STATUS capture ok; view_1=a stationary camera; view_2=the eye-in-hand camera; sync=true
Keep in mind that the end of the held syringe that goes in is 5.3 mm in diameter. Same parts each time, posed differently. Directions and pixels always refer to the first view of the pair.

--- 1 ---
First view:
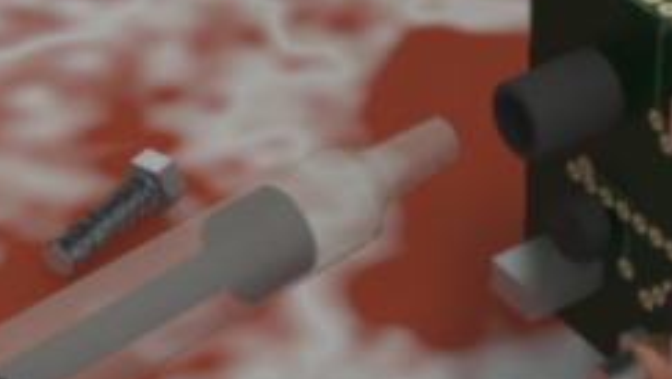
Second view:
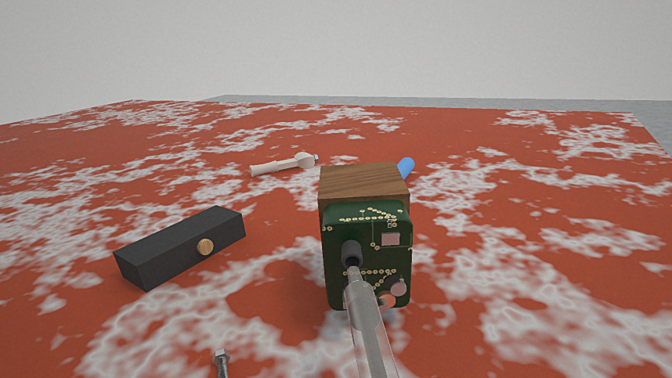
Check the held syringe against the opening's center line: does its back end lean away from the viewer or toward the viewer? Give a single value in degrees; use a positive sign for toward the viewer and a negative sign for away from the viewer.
3
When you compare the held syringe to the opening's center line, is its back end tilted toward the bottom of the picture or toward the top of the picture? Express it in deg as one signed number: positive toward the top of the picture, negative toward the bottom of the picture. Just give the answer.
-5
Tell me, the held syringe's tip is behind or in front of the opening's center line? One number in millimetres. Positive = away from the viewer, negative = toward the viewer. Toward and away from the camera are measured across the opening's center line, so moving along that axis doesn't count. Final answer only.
-1
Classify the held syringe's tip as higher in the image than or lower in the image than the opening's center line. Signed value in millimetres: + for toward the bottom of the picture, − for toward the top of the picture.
-1
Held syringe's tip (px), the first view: (444, 138)
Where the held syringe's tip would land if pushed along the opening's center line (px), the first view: (515, 106)

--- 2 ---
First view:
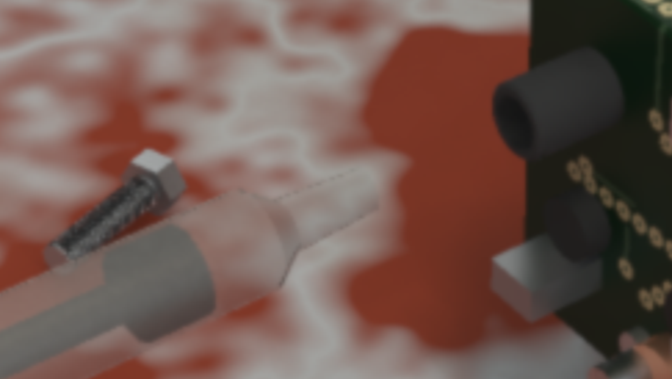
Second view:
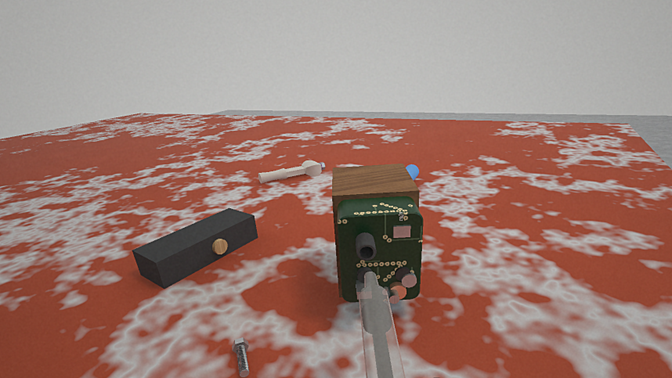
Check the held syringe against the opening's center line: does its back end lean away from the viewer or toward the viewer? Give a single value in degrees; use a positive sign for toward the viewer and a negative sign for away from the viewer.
0
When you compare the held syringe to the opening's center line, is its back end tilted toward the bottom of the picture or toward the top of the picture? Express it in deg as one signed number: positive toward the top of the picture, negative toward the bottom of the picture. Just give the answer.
0
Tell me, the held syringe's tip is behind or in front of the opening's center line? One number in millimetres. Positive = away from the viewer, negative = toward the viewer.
0
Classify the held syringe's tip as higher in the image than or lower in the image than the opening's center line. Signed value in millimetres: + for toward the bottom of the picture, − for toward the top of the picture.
0
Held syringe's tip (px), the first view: (366, 189)
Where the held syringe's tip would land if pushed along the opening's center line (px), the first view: (514, 123)

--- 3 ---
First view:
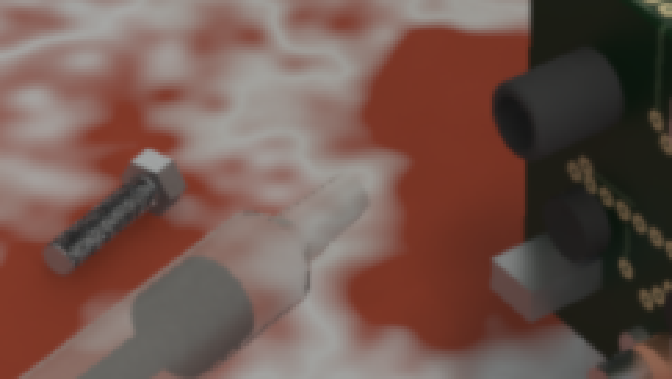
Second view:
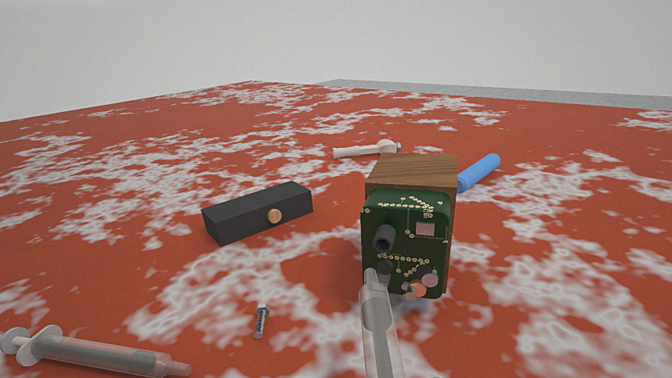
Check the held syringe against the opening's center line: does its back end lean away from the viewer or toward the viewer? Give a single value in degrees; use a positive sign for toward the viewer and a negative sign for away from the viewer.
13
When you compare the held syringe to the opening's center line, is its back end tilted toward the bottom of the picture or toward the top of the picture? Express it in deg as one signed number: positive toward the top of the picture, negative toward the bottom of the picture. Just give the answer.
-11
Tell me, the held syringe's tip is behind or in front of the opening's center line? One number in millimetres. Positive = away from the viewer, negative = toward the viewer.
1
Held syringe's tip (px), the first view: (350, 193)
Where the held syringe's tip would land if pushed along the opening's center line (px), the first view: (507, 123)
